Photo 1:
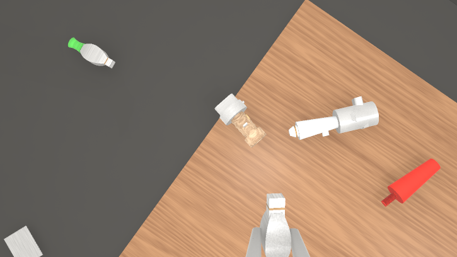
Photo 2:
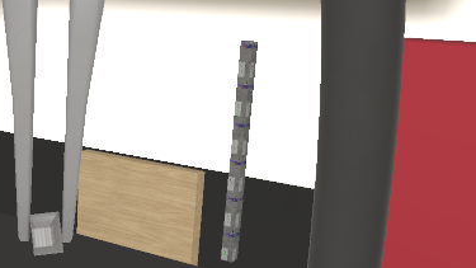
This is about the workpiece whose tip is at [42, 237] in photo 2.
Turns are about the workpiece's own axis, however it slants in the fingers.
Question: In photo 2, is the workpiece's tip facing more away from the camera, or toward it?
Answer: Toward
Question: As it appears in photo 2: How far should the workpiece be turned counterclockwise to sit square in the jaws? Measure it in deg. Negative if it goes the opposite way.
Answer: -9
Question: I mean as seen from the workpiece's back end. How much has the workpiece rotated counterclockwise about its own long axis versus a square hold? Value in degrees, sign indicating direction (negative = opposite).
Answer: -9
